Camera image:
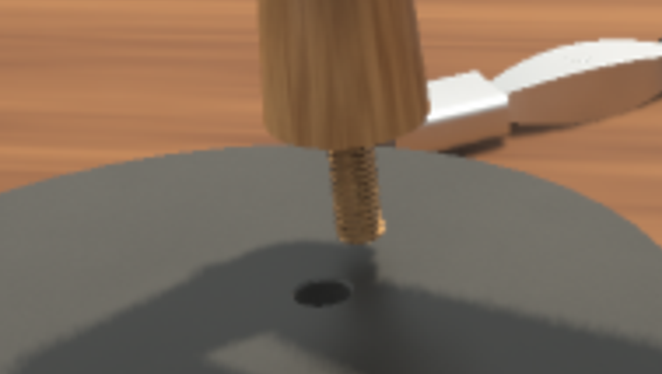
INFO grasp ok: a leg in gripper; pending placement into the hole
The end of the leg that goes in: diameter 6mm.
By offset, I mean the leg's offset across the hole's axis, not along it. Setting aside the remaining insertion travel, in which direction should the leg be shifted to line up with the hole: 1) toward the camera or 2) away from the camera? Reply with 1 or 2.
1
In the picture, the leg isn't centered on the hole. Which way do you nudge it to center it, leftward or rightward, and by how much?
Leftward, 5.3 mm
